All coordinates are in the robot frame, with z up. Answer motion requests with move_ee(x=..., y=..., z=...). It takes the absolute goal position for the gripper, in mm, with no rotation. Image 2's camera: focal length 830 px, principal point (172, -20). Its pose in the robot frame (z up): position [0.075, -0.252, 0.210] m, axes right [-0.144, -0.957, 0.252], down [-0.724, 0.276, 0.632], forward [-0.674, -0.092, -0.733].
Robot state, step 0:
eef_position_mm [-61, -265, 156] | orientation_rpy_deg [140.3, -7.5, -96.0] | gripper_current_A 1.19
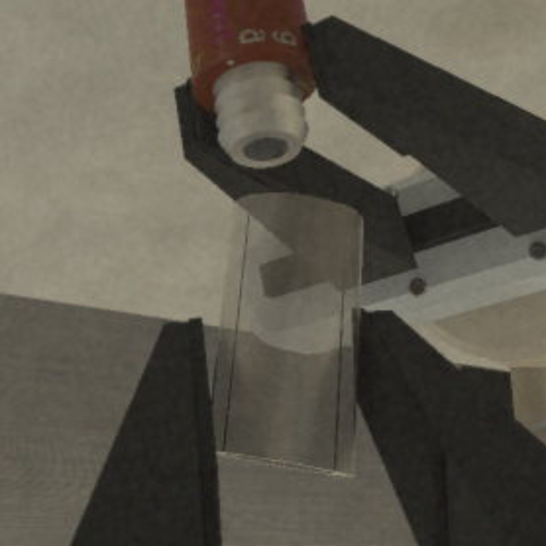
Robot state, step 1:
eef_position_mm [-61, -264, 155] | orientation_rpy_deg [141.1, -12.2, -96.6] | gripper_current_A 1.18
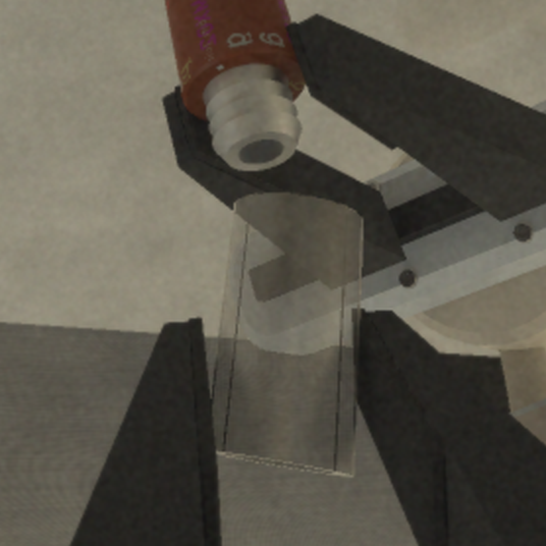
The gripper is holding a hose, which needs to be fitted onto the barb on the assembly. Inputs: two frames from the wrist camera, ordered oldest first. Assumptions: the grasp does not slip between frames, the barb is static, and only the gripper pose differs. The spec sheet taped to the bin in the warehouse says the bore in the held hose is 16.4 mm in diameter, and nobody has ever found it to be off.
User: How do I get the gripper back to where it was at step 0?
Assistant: move_ee(x=-61, y=-265, z=156)
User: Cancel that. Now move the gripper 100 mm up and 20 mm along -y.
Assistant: move_ee(x=-61, y=-284, z=255)
